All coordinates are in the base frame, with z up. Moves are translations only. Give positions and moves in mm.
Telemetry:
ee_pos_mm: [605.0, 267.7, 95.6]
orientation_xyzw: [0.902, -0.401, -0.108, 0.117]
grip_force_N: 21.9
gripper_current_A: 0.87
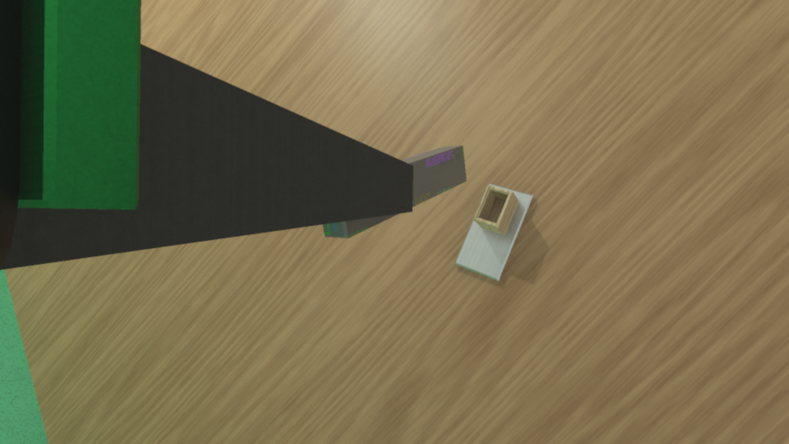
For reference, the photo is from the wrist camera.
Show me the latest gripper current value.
0.87 A
